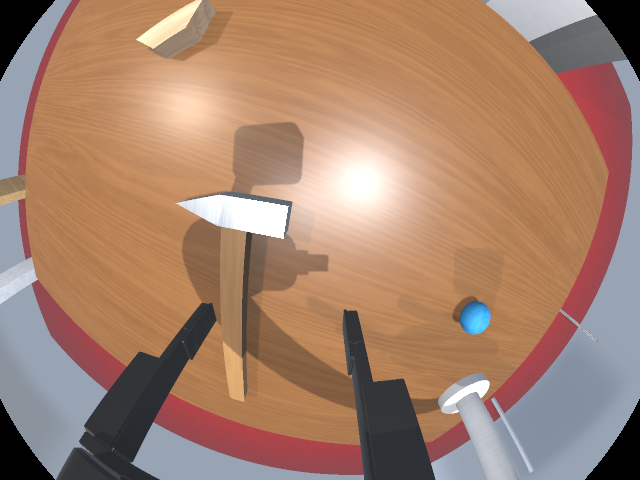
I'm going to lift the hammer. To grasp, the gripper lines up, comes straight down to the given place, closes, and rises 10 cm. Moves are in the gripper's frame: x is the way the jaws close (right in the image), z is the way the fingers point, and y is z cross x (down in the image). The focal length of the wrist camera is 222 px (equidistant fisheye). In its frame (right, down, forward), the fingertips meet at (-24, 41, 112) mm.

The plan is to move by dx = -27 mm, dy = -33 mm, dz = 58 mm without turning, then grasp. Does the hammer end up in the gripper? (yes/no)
yes

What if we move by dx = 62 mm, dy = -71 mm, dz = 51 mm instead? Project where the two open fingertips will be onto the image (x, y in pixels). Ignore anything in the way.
(325, 176) and (428, 182)

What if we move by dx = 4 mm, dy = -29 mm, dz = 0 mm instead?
(211, 266) and (355, 270)

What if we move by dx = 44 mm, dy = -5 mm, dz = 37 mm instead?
(296, 277) and (401, 277)

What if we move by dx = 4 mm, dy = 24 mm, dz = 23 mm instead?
(239, 320) and (344, 325)
